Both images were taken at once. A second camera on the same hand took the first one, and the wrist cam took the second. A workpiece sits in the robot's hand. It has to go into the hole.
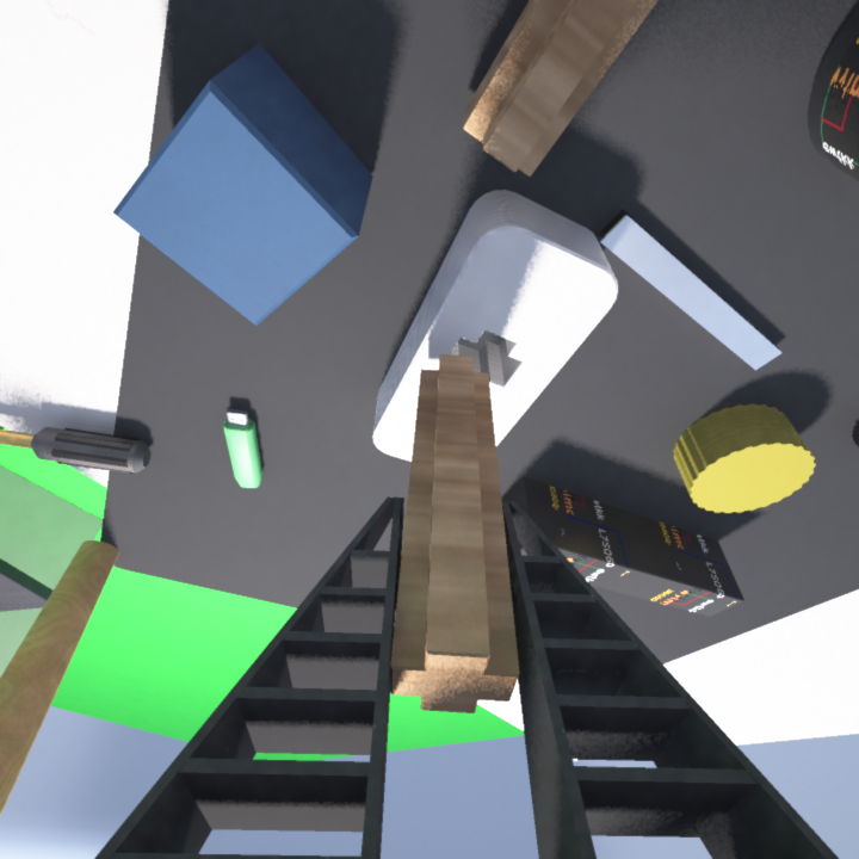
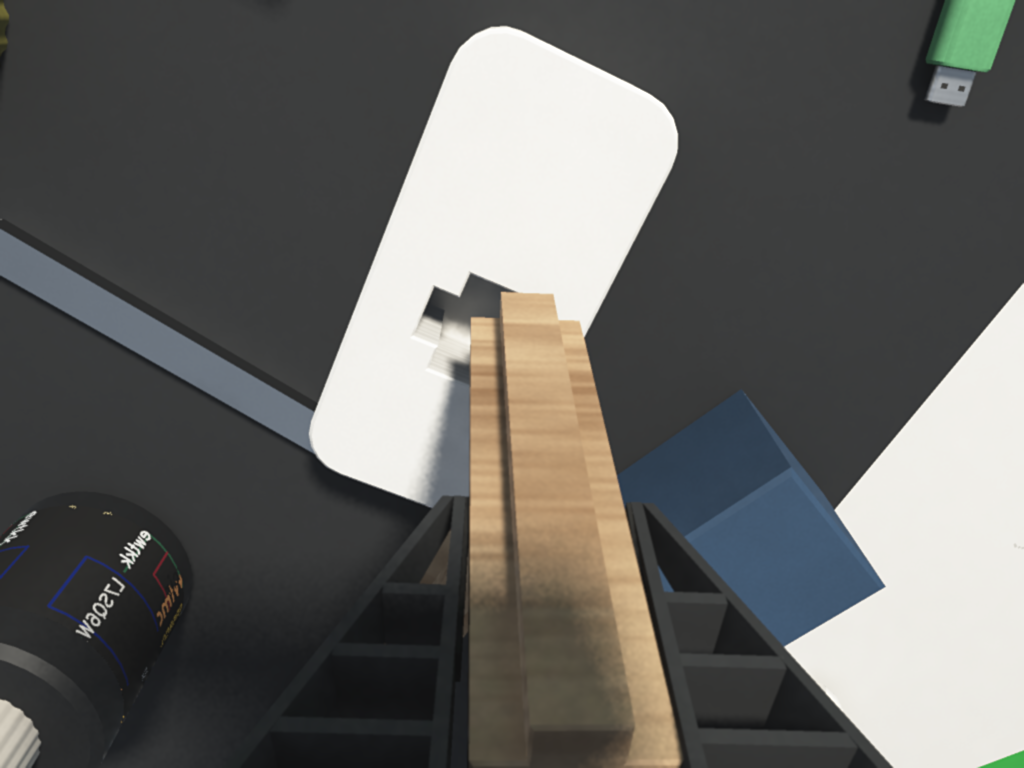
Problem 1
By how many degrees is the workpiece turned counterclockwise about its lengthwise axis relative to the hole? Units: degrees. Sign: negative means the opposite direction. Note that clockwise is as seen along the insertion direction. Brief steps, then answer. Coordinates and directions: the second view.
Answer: Across its tip, its midline runs from (470, 339) to (577, 341)
Matched to the hole, that would run from (474, 321) to (571, 358)
So it's rolled about 21° counterclockwise
Answer: 21
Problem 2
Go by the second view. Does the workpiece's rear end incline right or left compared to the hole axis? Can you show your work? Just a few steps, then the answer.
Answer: Tip at (523, 340)
50 mm back along its center line: (542, 513)
If it were straight, that would be at (533, 473)
The difference has a component of 11.2 px right
At about 7.21 px/mm, that's 11.2 / 7.21 = 1.6 mm
Its rear end leans asin(1.6 / 50) = 2° that way, so its tip points left
Answer: right
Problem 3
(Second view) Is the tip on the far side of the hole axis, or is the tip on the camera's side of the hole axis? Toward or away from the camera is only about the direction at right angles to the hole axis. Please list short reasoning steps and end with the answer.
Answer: The second view: tip at (523, 340), hole at (474, 333)
The first view: tip at (453, 383), hole at (483, 363)
Let g be the gap along the axis, d the offset away from the second view's camera, and s the offset to the right in the second view
s ≈ 9.8 mm
In the second view it looks 0.5 mm out along the axis: 0.36 g + 0.93 d - 0.08 s = 0.5
In the first view it looks 5.0 mm out along the axis: 0.63 g - 0.76 d - 0.14 s = 5.0
Solving: g = 8.0 mm, d = -1.7 mm
Answer: camera's side
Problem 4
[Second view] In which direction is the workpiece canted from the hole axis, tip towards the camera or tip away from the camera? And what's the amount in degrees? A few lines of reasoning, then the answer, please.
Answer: If it were straight, the workpiece would be seen about 21° from end-on
It's seen about 29° from end-on
Its rear end leans 29 - 21 = 8° away from the camera, so its tip points towards the camera
Answer: towards, 8°
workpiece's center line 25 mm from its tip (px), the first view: (453, 434)
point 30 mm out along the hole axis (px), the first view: (490, 432)
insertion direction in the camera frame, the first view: [0.01, -0.72, 0.69]
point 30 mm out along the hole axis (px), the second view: (469, 396)
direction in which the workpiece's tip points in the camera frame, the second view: [-0.04, -0.53, 0.85]
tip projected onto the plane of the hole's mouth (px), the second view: (522, 326)
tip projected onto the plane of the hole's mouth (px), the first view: (452, 367)
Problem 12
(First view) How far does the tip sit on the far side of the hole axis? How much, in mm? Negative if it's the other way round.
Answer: 0.5
